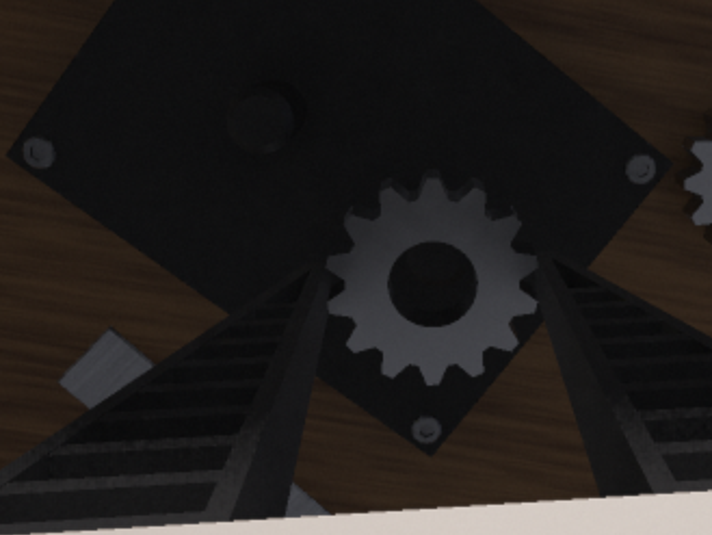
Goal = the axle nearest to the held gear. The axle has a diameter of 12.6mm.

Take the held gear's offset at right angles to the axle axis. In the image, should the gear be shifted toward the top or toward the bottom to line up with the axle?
Toward the top

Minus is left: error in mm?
-1.3 mm

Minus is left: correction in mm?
1.3 mm
